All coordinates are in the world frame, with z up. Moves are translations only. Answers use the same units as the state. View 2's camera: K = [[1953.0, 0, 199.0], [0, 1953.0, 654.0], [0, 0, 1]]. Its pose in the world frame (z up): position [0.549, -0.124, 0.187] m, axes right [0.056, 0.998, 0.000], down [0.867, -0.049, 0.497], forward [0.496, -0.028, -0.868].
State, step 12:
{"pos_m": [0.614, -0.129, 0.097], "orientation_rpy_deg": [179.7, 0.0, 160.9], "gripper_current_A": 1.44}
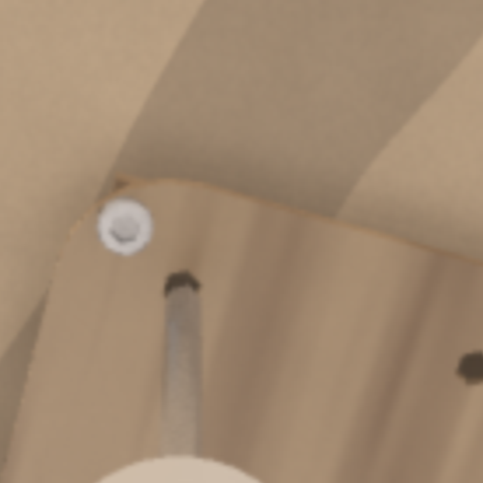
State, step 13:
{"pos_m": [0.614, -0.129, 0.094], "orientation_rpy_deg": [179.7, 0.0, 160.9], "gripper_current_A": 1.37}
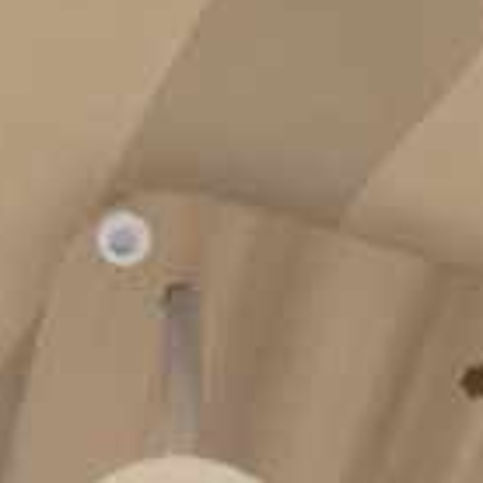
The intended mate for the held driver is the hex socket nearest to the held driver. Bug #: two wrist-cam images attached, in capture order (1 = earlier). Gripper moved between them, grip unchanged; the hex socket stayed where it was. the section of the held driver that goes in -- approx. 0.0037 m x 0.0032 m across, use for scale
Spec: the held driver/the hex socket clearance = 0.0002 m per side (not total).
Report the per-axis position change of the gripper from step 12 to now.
[0.000, 0.000, -0.003]

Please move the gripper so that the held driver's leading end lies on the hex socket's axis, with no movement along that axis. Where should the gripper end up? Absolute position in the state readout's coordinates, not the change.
[0.614, -0.129, 0.094]
